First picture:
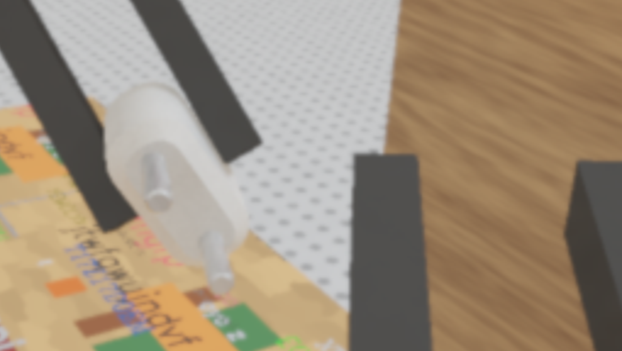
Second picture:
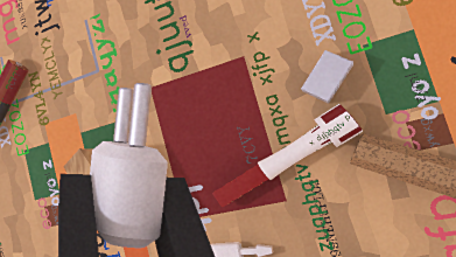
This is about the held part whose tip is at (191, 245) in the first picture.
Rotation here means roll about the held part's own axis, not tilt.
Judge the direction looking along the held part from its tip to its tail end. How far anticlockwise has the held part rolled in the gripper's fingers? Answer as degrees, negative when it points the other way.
4

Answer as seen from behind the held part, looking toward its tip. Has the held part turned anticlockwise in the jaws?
No

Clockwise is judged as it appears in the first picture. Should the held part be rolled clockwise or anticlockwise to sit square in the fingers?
Clockwise
